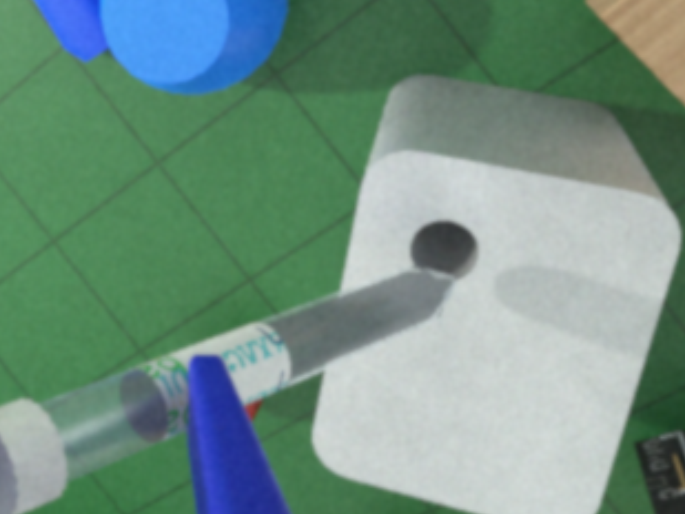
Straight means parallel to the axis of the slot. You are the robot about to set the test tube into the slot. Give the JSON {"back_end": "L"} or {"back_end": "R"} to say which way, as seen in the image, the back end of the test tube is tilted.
{"back_end": "L"}

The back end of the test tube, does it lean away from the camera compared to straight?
No

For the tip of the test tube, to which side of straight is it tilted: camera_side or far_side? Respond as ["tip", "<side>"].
["tip", "far_side"]

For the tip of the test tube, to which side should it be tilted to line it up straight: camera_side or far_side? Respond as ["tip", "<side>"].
["tip", "camera_side"]

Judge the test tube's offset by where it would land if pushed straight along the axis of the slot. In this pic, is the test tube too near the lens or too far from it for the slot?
Too far

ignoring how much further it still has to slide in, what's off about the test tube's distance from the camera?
it's too far

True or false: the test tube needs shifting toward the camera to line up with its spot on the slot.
True

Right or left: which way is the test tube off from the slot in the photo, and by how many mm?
Right, 1.3 mm

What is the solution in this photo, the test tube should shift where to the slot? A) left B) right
A
